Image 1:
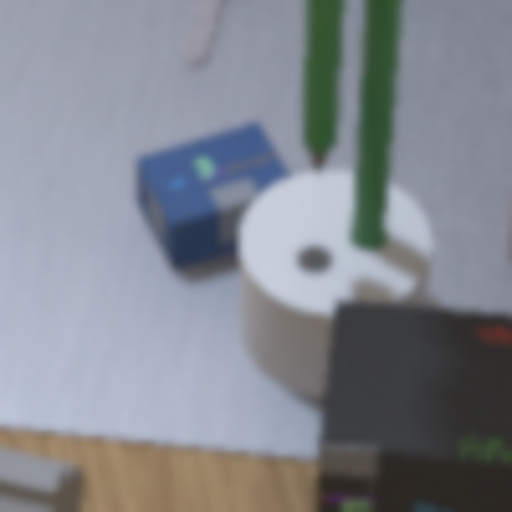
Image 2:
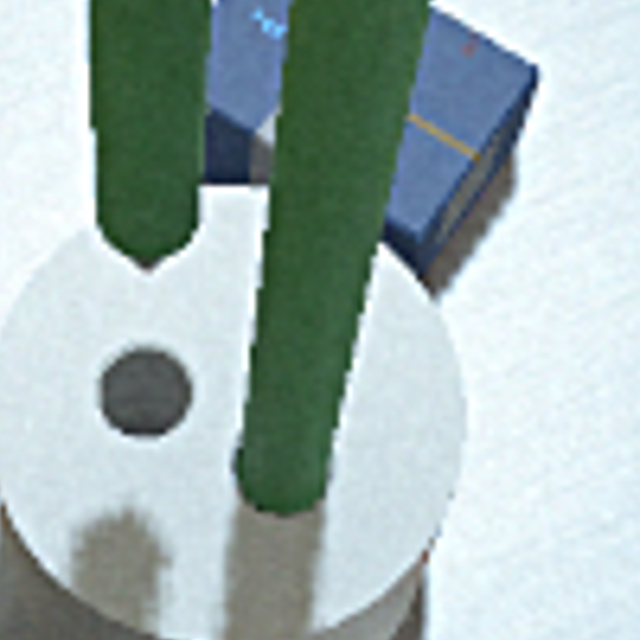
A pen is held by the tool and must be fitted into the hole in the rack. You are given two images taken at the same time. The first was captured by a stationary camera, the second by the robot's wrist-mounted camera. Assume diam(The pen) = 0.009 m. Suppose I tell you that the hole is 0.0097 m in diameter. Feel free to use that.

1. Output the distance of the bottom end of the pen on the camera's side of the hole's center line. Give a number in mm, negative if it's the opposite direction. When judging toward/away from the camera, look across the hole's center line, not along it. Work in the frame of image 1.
0
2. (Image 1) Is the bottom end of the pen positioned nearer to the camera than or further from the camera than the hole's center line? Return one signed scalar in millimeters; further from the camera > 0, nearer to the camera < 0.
0
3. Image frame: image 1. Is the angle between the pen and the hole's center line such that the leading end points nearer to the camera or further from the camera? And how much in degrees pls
0 deg
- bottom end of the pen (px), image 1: (318, 174)
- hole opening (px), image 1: (314, 258)
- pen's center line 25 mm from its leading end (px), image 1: (321, 102)
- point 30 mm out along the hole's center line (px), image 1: (317, 178)
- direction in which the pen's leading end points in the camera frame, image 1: [0.03, 0.66, 0.75]
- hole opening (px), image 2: (144, 391)
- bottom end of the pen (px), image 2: (147, 269)
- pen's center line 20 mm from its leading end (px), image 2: (148, 172)
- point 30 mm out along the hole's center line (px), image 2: (144, 274)
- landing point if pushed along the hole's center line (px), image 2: (147, 390)
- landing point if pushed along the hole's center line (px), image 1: (315, 258)
